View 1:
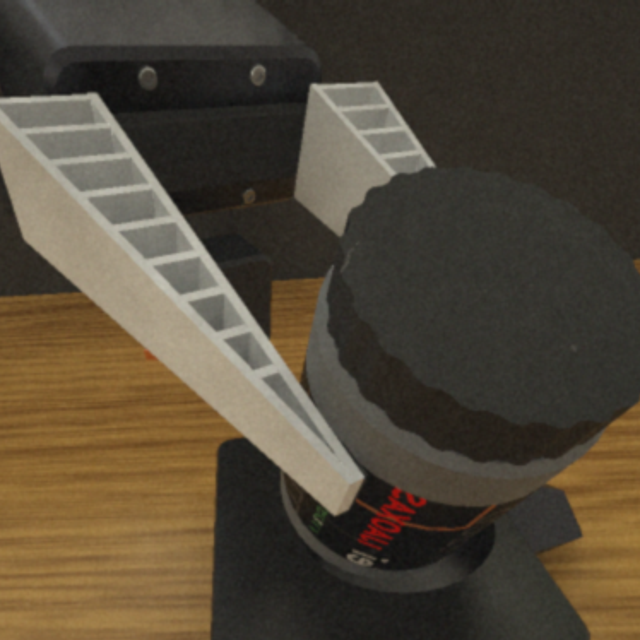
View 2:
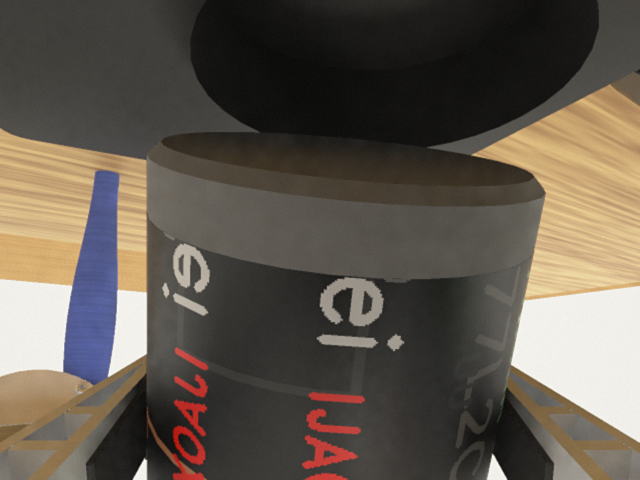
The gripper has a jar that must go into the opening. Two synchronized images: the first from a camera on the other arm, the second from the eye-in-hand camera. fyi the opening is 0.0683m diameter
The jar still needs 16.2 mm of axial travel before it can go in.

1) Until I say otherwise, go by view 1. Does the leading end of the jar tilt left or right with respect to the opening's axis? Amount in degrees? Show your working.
Leading end at (375, 487)
50 mm back along its center line: (433, 396)
If it were straight, that would be at (378, 335)
The difference has a component of 56.0 px right
At about 4.04 px/mm, that's 56.0 / 4.04 = 13.9 mm
Its back end leans asin(13.9 / 50) = 16° that way, so its leading end points left
Final answer: 16° left
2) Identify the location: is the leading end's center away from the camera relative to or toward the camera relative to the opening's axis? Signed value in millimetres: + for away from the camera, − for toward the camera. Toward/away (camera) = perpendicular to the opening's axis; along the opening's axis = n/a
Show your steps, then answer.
View 1: leading end at (375, 487), opening at (394, 519)
View 2: leading end at (346, 152), opening at (385, 74)
Let g be the gap along the axis, d the offset away from view 1's camera, and s the offset to the right in view 1
s ≈ -7.2 mm
In view 1 it looks 10.2 mm out along the axis: 0.76 g + 0.64 d + 0.02 s = 10.2
In view 2 it looks 11.9 mm out along the axis: 0.85 g - 0.33 d + 0.41 s = 11.9
Solving: g = 16.3 mm, d = -3.1 mm
Final answer: -3.1
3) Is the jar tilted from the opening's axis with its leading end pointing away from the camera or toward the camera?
away
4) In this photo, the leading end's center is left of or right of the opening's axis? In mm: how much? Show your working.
Leading end at (375, 487), opening at (394, 519)
Gap along the axis ≈ 16.2 mm
Pushed straight in, it lands at (374, 524)
Its miss has a component of 20.4 px left
Scale that way ≈ 2.86 px/mm
Offset = 20.4 / 2.86 = 7.1 mm
Final answer: 7.1 mm left
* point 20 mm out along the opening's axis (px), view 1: (397, 473)
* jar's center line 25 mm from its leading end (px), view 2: (331, 292)
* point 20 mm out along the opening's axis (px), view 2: (389, 179)
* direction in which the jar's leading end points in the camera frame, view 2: [0.09, -0.96, -0.27]
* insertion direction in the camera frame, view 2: [0.00, -0.97, 0.25]
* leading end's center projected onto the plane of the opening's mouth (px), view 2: (344, 66)
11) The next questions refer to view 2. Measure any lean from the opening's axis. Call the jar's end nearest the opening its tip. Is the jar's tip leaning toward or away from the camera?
It's leaning toward the camera.
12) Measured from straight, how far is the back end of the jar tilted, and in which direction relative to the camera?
30°, away from the camera
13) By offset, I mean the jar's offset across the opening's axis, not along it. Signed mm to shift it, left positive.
-7.1 mm
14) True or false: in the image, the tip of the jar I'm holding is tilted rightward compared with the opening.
True
